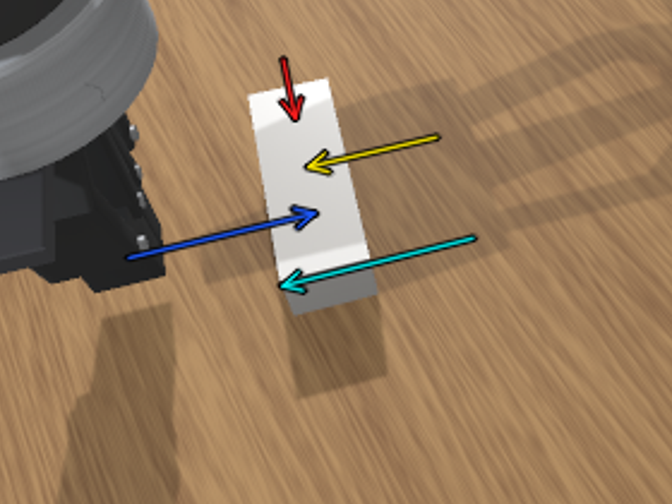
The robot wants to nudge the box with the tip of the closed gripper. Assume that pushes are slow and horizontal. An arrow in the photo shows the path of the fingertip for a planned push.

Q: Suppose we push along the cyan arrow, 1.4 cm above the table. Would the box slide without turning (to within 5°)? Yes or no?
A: No
